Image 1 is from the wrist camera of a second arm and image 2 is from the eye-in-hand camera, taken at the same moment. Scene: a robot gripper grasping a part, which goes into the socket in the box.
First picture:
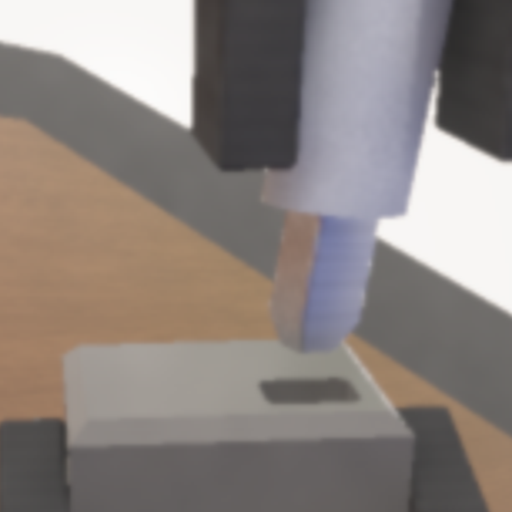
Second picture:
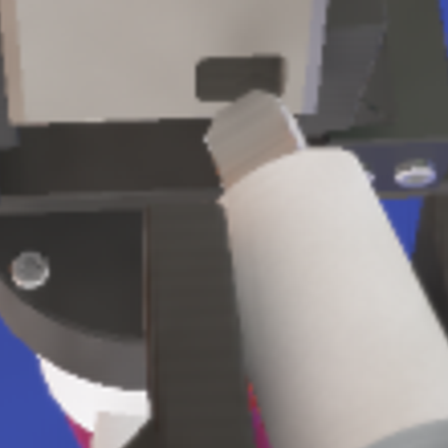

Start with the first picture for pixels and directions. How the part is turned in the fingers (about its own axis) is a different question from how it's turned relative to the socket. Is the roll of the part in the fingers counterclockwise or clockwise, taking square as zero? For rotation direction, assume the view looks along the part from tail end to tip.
Counterclockwise

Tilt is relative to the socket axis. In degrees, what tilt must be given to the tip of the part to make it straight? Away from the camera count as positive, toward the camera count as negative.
+6.0°

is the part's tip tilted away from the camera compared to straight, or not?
no

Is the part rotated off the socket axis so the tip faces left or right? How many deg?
Left, 7.4 degrees

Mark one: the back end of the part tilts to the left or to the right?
right

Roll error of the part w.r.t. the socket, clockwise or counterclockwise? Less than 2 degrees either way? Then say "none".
Counterclockwise

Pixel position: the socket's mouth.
(308, 390)

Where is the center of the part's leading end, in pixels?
(307, 347)

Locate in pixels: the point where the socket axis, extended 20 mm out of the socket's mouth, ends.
(319, 197)

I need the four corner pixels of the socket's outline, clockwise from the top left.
(255, 380), (347, 377), (364, 401), (267, 404)

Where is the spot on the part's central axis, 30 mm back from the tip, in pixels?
(367, 39)

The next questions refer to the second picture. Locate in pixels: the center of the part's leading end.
(242, 110)

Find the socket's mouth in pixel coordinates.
(241, 79)

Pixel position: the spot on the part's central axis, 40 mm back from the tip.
(371, 423)

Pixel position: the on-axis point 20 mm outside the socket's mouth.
(262, 221)

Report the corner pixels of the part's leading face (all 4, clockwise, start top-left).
(213, 114), (256, 87), (271, 106), (228, 132)

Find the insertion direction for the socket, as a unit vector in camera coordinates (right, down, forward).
[-0.05, -0.64, 0.76]

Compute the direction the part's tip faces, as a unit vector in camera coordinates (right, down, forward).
[-0.20, -0.58, 0.79]

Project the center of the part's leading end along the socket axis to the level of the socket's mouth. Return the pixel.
(237, 79)

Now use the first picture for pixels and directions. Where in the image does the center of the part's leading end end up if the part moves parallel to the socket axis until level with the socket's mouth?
(305, 391)

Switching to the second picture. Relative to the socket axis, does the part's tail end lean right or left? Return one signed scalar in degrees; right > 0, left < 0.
9.1

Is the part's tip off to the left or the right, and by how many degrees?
The left, 9.1°
